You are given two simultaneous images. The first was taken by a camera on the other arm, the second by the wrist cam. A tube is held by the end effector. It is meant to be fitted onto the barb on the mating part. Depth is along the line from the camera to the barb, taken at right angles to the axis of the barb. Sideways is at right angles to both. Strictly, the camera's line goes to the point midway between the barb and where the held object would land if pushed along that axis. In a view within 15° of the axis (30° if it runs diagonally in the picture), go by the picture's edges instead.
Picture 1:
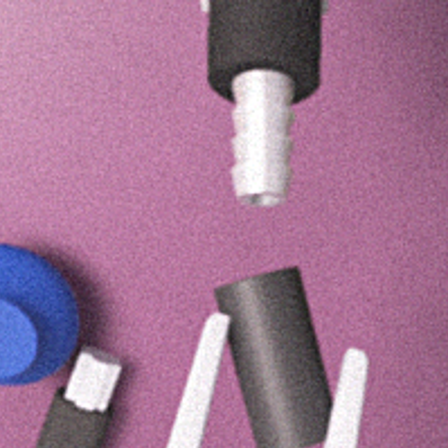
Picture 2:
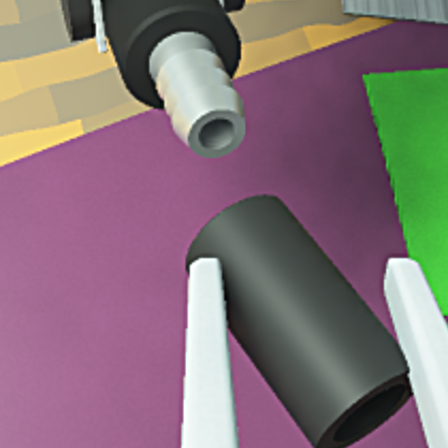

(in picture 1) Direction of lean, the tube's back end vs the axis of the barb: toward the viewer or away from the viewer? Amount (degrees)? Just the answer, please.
away, 11°
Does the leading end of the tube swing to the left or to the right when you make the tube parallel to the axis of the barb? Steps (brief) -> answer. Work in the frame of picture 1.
Leading end at (255, 277)
20 mm back along its center line: (286, 394)
If it were straight, that would be at (254, 398)
The difference has a component of 33.0 px to the right
At about 5.89 px/mm, that's 33.0 / 5.89 = 5.6 mm
Its back end leans asin(5.6 / 20) = 16° that way, so its leading end points to the left
Answer: right
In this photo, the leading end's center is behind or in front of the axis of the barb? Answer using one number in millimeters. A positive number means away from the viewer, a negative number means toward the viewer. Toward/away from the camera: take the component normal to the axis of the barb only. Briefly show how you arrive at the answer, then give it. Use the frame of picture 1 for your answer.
Picture 1: leading end at (255, 277), barb at (262, 199)
Picture 2: leading end at (234, 236), barb at (216, 134)
Let g be the gap along the axis, d the offset away from picture 1's camera, and s the offset to the right in picture 1
s ≈ -0.8 mm
In picture 1 it looks 12.3 mm out along the axis: 0.95 g + 0.31 d = 12.3
In picture 2 it looks 12.7 mm out along the axis: 0.64 g + 0.73 d + 0.23 s = 12.7
Solving: g = 10.1 mm, d = 8.8 mm
Answer: 8.8
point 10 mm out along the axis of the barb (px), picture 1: (261, 263)
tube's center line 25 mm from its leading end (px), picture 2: (350, 388)
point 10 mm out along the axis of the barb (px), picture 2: (239, 182)
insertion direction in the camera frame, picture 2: [-0.21, -0.67, 0.71]
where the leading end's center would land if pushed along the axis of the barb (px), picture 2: (213, 186)
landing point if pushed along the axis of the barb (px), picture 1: (256, 216)
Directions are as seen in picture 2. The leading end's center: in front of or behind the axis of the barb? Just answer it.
behind
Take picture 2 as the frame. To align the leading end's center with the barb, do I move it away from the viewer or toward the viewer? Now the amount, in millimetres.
toward, 8.1 mm
